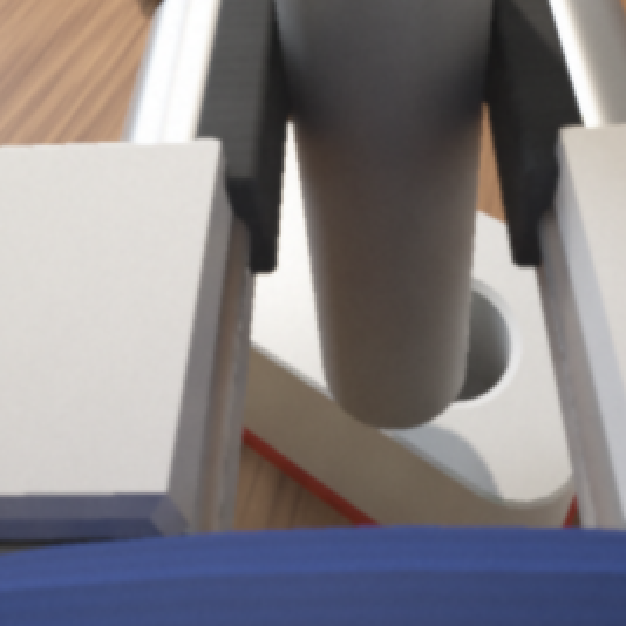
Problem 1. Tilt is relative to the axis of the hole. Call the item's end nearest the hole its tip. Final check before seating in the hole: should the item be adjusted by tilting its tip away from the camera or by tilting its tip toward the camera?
It should be adjusted by tilting its tip 5.1° away from the camera.
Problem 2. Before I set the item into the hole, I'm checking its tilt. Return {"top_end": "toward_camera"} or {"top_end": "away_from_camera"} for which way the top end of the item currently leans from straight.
{"top_end": "away_from_camera"}
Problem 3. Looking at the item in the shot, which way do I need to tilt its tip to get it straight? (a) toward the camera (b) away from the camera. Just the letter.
b
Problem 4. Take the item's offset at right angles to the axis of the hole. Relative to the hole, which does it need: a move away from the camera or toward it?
away
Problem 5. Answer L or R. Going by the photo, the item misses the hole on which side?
L
